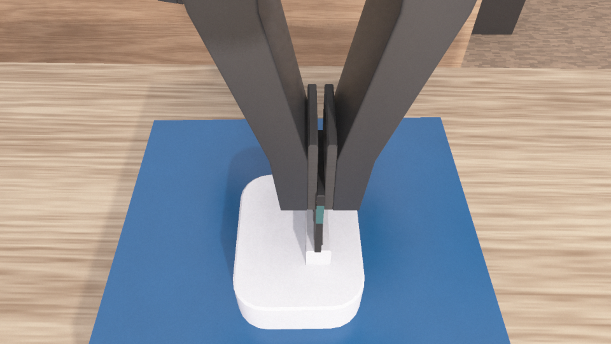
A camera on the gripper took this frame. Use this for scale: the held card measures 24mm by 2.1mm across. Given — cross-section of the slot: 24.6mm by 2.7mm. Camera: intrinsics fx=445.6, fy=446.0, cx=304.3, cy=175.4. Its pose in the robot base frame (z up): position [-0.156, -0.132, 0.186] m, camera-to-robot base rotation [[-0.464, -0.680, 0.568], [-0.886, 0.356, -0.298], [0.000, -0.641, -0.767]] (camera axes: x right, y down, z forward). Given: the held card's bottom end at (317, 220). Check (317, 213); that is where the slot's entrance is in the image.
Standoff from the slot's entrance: 0.7 mm
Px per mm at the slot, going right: 2.9
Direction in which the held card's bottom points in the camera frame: [0.00, 0.61, 0.80]

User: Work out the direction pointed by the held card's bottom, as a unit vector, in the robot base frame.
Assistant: [0.04, -0.02, -1.00]

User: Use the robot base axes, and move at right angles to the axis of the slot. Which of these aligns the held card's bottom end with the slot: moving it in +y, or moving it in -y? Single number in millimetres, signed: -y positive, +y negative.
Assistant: 1.7
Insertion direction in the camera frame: [0.00, 0.64, 0.77]

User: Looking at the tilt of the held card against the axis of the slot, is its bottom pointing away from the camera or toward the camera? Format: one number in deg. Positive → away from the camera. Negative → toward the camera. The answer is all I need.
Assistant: 3

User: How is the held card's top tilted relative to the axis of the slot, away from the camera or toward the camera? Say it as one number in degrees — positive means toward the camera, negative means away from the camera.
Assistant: 3
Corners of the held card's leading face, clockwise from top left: (313, 191), (319, 191), (321, 252), (314, 252)
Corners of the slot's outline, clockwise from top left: (312, 185), (319, 185), (322, 244), (314, 244)

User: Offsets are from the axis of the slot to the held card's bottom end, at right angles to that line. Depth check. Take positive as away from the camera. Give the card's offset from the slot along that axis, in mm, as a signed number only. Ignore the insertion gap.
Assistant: -3.5

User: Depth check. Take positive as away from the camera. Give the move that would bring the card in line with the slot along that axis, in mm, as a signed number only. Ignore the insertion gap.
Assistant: +3.5
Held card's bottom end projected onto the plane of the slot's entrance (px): (317, 221)

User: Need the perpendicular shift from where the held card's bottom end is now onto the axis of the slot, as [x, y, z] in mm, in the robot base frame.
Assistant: [3.0, -1.7, 0.0]

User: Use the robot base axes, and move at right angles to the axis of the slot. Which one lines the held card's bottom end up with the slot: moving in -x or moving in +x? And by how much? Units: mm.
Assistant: +x, 3.0 mm
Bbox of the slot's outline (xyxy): [312, 185, 322, 244]
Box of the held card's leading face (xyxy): [313, 191, 321, 252]
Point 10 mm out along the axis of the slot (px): (317, 195)
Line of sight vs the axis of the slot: 35°

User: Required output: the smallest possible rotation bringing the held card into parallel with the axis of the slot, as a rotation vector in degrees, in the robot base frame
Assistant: [1, 2, 0]
